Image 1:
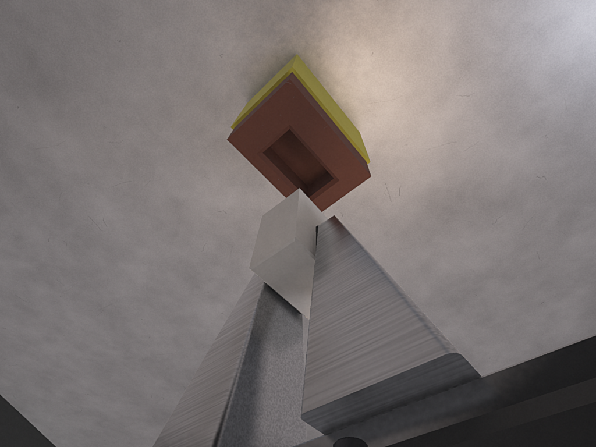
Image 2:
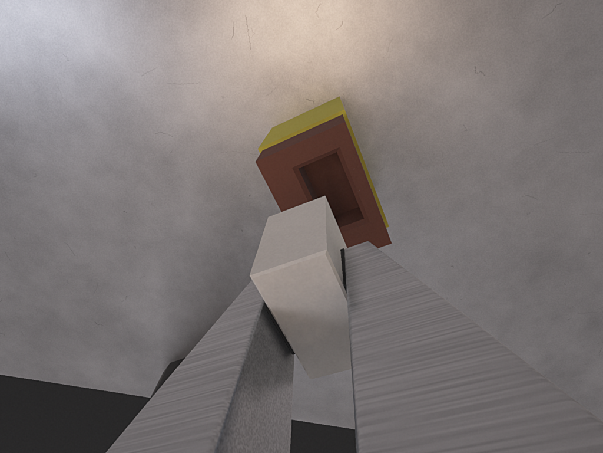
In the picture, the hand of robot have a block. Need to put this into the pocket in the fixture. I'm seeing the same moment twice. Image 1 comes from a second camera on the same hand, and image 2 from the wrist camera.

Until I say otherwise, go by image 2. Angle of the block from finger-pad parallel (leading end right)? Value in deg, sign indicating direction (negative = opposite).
0

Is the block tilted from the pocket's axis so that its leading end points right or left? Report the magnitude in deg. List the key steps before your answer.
Leading end at (318, 253)
30 mm back along its center line: (317, 320)
If it were straight, that would be at (316, 321)
The difference has a component of 0.6 px right
At about 4.33 px/mm, that's 0.6 / 4.33 = 0.1 mm
Its rear end leans asin(0.1 / 30) = 0° that way
Answer: 0 deg

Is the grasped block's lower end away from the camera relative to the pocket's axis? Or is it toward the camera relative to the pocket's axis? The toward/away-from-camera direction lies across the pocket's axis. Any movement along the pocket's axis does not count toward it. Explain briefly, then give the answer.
Image 2: leading end at (318, 253), pocket at (332, 195)
Image 1: leading end at (310, 232), pocket at (298, 167)
Let g be the gap along the axis, d the offset away from image 2's camera, and s the offset to the right in image 2
s ≈ -5.7 mm
In image 2 it looks 17.3 mm out along the axis: 0.37 g + 0.93 d + 0.04 s = 17.3
In image 1 it looks 23.7 mm out along the axis: 0.4 g - 0.83 d + 0.39 s = 23.7
Solving: g = 56.9 mm, d = -3.8 mm
Answer: Toward

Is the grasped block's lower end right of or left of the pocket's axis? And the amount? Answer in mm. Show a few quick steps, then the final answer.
Leading end at (318, 253), pocket at (332, 195)
Gap along the axis ≈ 57.2 mm
Pushed straight in, it lands at (319, 188)
Its miss has a component of 12.4 px left
Scale that way ≈ 2.18 px/mm
Offset = 12.4 / 2.18 = 5.7 mm
Answer: 5.7 mm left
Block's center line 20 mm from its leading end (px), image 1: (310, 266)
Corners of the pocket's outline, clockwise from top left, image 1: (262, 154), (289, 130), (334, 180), (307, 200)
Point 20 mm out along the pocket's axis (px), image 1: (297, 184)
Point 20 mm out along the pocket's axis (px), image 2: (333, 214)
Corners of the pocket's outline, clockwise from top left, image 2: (297, 169), (337, 153), (364, 220), (328, 233)
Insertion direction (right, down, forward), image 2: [0.05, -0.45, 0.89]
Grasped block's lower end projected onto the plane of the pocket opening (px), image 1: (311, 170)

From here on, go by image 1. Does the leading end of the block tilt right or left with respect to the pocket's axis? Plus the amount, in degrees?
0 deg
